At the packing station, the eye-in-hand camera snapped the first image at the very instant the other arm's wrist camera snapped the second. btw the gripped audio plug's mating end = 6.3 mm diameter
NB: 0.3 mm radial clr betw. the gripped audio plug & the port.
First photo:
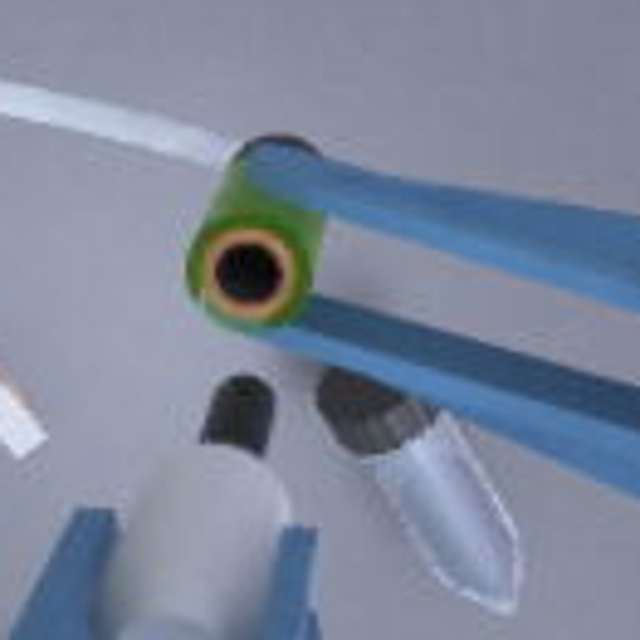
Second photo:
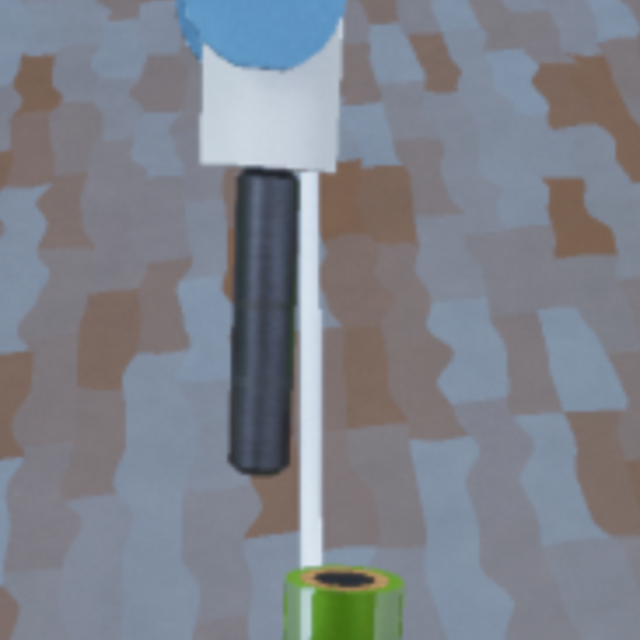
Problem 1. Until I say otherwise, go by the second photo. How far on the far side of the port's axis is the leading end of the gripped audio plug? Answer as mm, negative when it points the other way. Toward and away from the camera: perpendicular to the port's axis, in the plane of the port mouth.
-2

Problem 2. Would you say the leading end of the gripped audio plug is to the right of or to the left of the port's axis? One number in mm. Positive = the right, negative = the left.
-9

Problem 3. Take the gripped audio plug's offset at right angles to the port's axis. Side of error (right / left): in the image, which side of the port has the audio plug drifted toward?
Left
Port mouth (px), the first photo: (248, 274)
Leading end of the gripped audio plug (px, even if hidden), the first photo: (245, 402)
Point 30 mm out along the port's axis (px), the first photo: (217, 363)
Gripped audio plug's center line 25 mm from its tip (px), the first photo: (218, 495)
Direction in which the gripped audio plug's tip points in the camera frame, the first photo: [-0.02, -0.32, 0.95]
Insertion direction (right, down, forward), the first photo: [-0.02, -0.32, 0.95]
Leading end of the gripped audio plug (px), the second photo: (258, 472)
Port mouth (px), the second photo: (344, 579)
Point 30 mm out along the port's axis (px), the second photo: (358, 293)
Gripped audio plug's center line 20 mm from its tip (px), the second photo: (265, 273)
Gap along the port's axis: 12 mm
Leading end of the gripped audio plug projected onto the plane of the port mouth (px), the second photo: (255, 581)
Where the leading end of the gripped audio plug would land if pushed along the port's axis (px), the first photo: (255, 366)

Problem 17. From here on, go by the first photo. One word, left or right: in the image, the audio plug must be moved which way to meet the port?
left
